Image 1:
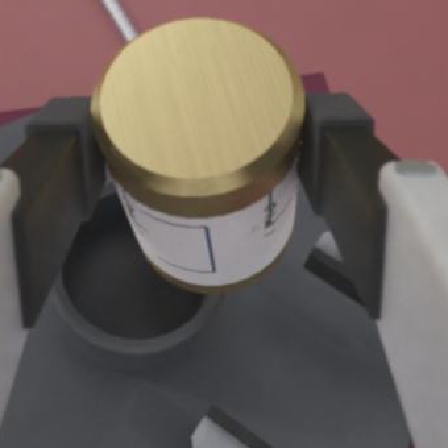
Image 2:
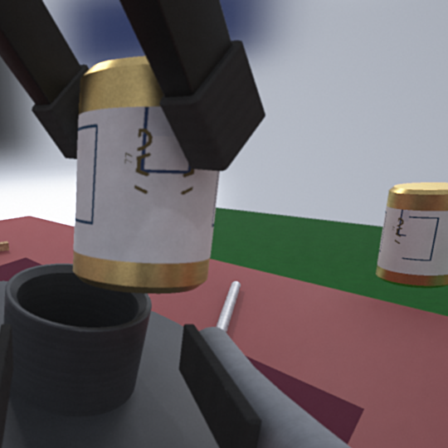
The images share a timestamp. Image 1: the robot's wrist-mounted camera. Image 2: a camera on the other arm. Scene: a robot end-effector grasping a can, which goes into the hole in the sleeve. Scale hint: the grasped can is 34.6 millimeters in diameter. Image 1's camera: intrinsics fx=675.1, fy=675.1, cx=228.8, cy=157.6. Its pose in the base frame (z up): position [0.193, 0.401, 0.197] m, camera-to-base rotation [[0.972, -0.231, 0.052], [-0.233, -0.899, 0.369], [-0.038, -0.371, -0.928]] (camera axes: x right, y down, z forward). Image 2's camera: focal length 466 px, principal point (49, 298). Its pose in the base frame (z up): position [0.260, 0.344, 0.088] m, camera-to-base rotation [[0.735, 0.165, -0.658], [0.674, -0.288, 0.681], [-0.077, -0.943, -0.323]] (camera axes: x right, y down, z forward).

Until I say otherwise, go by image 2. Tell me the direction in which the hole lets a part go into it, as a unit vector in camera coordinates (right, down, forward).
[-0.08, 0.88, 0.46]
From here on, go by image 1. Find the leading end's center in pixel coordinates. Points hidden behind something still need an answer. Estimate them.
(215, 221)
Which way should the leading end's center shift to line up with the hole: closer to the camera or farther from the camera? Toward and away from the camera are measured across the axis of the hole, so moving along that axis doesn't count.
closer
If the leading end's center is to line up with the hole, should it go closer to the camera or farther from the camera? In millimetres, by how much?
closer, 10.7 mm
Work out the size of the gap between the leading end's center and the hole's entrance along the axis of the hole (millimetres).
9.6 mm
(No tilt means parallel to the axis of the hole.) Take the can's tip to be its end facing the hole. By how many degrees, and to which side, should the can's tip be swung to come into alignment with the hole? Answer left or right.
13 degrees, left
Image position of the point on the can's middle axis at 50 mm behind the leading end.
(196, 94)
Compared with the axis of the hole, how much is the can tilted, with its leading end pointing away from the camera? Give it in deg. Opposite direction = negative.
-1
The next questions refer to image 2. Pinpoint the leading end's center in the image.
(137, 279)
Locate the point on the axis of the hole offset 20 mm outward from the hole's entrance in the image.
(86, 226)
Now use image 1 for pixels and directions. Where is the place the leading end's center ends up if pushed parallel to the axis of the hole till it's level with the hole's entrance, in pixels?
(209, 235)
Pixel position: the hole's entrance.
(140, 258)
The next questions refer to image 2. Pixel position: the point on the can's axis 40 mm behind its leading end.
(150, 118)
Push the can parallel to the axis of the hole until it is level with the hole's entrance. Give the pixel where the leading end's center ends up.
(131, 311)
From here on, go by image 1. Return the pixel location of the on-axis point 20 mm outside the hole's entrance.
(146, 230)
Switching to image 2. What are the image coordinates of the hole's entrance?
(78, 292)
